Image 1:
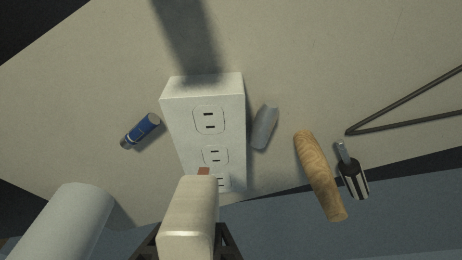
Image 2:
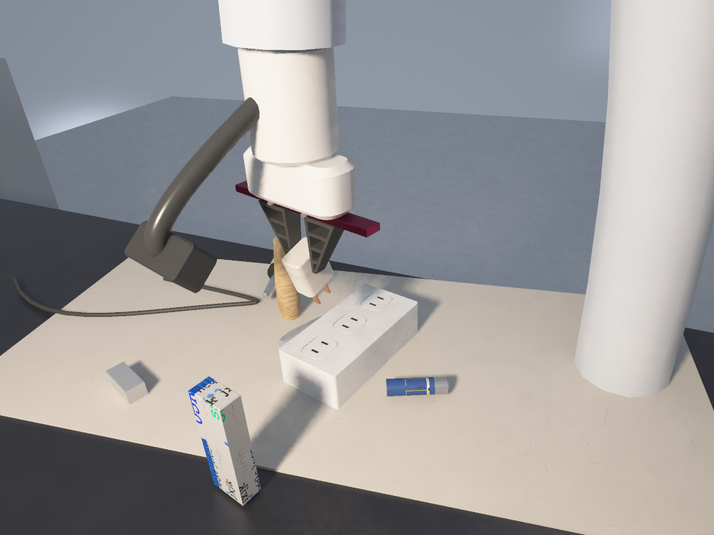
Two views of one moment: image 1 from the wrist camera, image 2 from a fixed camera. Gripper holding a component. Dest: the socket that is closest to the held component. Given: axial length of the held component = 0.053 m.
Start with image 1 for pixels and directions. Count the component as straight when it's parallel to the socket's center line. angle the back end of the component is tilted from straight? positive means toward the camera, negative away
+19°

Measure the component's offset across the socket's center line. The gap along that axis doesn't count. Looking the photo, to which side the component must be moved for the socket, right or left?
Left

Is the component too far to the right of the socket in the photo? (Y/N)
Y

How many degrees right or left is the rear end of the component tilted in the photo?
4° left.

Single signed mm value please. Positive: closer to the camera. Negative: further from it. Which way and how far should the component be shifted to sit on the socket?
8.7
